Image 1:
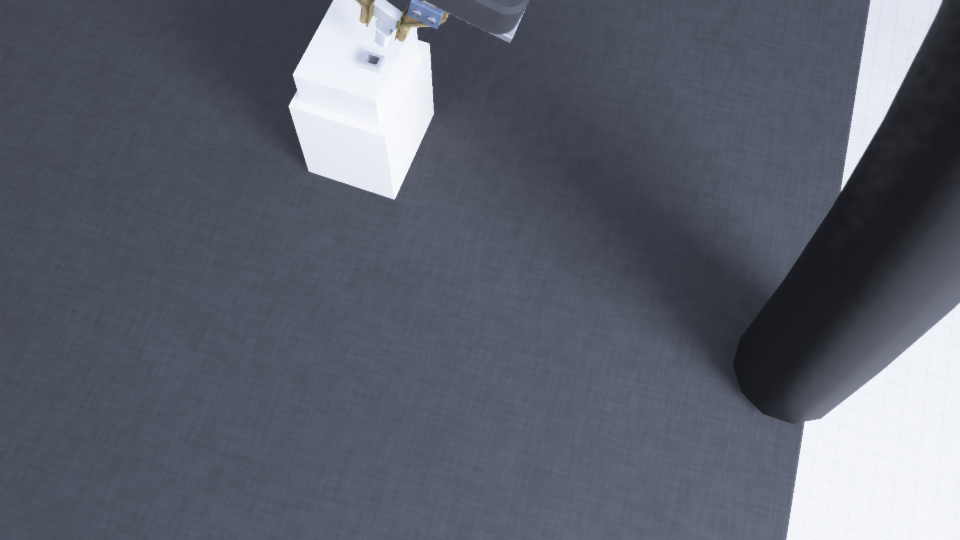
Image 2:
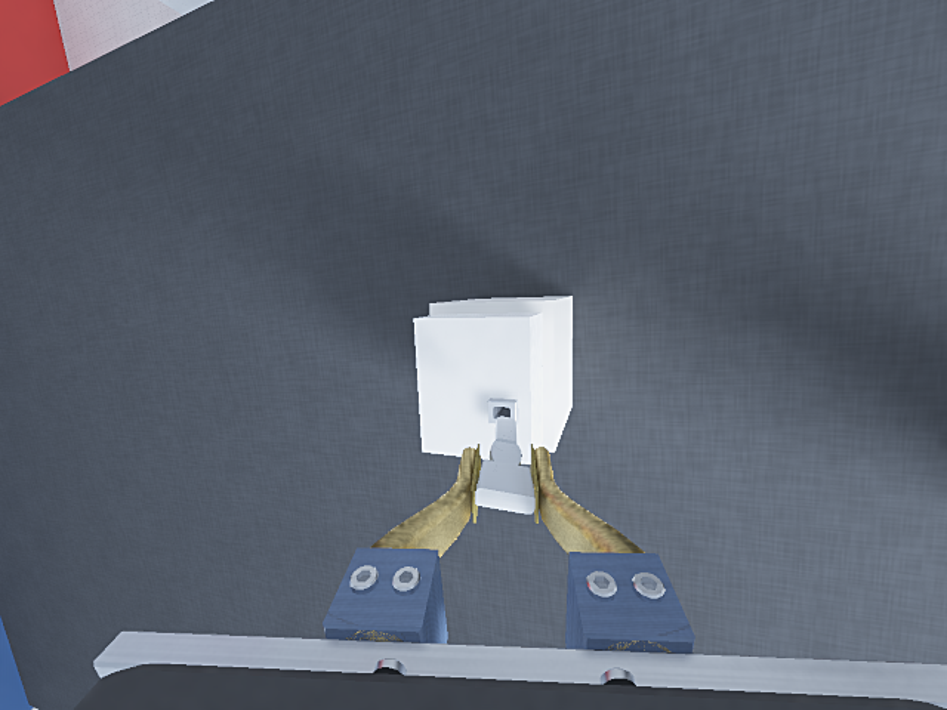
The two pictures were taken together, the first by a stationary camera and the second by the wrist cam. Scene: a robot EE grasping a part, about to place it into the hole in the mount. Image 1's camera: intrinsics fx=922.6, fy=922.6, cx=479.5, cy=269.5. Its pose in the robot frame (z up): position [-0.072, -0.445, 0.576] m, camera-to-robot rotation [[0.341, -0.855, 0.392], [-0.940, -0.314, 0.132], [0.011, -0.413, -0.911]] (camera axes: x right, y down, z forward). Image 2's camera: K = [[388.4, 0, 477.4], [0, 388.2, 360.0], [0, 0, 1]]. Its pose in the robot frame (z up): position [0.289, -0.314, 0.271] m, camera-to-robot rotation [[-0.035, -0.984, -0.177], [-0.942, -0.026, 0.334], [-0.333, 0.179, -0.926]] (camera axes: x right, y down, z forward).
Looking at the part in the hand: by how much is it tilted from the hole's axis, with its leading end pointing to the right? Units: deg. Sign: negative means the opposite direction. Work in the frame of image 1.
-8

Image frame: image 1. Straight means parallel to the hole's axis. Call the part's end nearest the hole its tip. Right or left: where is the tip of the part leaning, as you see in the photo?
left

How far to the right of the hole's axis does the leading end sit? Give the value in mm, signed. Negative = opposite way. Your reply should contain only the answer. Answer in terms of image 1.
7

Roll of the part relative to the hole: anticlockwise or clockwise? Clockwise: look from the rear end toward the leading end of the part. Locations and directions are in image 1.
Clockwise

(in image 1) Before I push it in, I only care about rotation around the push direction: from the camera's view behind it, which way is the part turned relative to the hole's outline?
Clockwise

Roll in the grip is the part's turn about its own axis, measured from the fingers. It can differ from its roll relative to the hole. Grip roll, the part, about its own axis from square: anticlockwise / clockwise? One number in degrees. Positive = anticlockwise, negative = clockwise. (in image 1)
-12

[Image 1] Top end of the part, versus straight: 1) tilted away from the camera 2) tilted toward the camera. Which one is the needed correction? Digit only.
1

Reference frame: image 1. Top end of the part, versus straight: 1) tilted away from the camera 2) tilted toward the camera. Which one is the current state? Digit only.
2
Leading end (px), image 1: (381, 43)
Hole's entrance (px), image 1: (372, 59)
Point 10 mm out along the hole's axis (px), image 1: (370, 49)
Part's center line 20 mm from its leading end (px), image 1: (384, 28)
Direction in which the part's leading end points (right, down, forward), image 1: [-0.19, 0.17, 0.97]
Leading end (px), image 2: (505, 421)
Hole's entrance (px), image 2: (501, 413)
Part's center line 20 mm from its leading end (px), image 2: (505, 449)
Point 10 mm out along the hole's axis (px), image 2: (495, 420)
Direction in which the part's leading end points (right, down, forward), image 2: [0.07, -0.34, 0.94]
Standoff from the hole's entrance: 16 mm
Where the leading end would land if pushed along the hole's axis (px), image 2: (515, 409)
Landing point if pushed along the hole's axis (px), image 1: (383, 59)

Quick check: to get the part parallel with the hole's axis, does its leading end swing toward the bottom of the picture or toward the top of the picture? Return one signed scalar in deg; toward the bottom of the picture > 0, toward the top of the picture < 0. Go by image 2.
9

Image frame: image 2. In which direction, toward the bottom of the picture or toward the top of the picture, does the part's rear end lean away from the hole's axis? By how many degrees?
9° down
